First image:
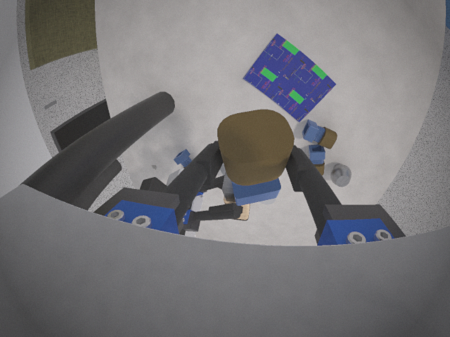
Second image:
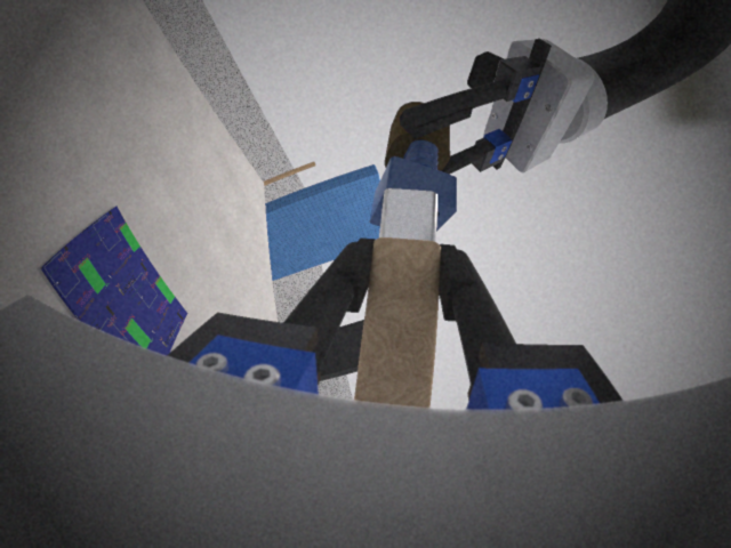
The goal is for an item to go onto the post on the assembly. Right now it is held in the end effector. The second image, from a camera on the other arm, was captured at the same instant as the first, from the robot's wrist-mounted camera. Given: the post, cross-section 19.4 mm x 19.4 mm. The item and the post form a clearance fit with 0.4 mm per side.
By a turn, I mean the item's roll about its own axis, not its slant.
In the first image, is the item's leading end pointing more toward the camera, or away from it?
away

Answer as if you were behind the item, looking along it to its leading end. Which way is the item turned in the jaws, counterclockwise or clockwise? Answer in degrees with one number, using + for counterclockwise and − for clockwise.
16.4

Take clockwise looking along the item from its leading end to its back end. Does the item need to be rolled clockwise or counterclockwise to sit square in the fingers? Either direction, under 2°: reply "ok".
counterclockwise
